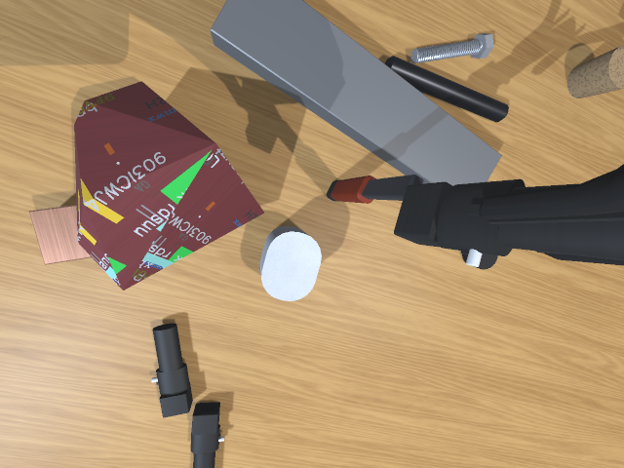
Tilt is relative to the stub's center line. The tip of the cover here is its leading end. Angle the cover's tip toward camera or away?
away
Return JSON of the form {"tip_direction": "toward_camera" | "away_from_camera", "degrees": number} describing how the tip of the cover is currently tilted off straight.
{"tip_direction": "toward_camera", "degrees": 16}
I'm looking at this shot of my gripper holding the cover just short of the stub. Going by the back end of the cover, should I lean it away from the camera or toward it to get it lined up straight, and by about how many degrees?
Toward the camera, 16°
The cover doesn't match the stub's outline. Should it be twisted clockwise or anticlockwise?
clockwise
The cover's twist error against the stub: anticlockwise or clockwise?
The twist error is anticlockwise.
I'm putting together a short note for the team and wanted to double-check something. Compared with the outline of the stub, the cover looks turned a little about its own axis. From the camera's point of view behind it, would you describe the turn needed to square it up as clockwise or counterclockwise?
Clockwise
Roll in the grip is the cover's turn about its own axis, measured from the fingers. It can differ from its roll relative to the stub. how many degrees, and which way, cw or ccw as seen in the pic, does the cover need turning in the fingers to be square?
8° cw
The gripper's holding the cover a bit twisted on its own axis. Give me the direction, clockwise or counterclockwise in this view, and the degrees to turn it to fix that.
Clockwise, 8°
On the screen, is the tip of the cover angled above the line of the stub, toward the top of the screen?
No
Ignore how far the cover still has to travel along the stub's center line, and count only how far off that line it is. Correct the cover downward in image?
No
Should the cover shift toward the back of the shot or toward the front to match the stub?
Toward the back
